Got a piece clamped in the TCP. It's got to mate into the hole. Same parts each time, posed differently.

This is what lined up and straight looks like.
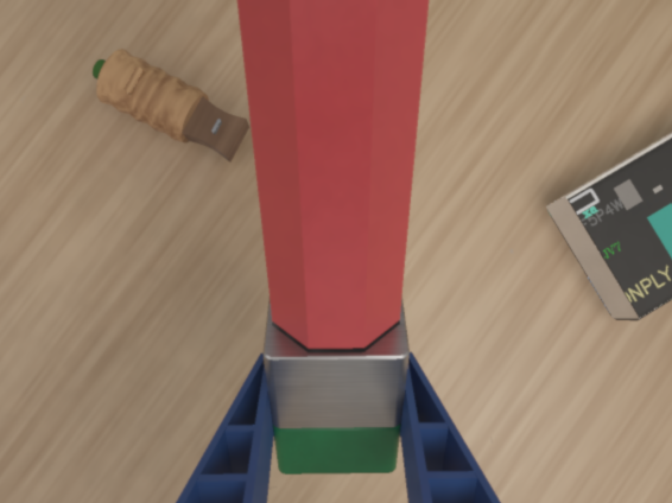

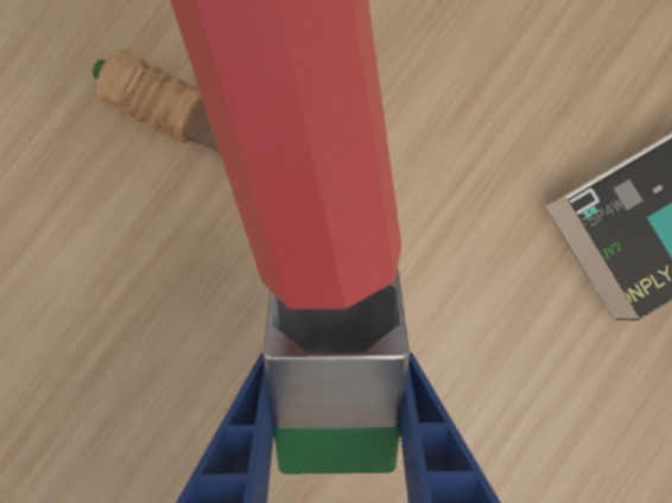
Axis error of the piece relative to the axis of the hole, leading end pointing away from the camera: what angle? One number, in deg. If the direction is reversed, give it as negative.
-4

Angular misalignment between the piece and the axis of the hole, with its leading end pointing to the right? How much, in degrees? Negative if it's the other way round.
10

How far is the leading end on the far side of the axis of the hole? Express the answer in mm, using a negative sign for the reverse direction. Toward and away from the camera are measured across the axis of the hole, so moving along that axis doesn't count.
-2

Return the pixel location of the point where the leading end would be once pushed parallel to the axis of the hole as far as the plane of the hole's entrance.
(333, 313)

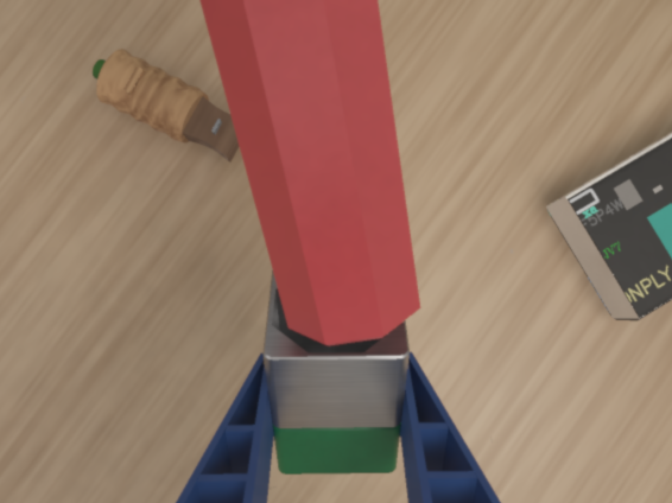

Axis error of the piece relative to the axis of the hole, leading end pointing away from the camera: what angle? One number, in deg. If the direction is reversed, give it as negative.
-13

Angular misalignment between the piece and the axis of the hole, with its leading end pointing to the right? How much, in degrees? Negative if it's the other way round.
11

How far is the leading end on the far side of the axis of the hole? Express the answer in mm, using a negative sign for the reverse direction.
-5

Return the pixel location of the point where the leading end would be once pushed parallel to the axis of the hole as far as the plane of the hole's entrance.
(354, 320)
